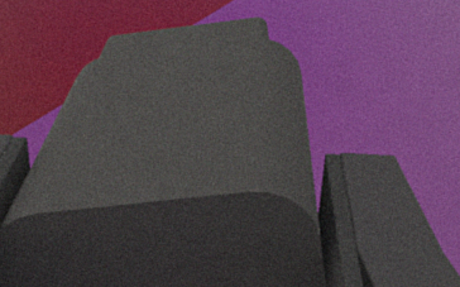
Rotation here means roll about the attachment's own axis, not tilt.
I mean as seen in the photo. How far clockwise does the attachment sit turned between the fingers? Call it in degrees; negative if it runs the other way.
-11

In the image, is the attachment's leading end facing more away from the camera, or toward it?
away

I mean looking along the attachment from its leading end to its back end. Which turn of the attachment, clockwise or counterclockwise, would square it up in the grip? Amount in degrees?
counterclockwise, 11 deg

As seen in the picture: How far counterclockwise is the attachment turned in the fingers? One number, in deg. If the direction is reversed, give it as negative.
11

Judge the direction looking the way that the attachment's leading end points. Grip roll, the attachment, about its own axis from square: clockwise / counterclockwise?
counterclockwise
